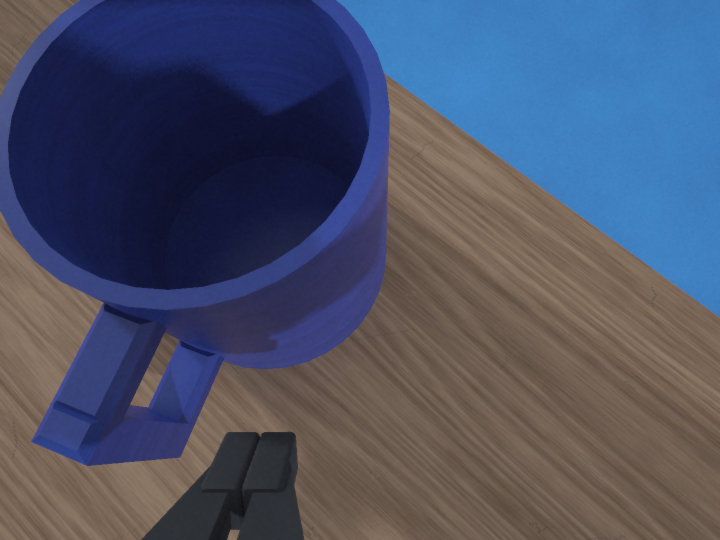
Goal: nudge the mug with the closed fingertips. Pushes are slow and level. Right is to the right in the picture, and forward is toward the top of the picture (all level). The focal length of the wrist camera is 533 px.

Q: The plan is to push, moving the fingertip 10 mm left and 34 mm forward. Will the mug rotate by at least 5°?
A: No
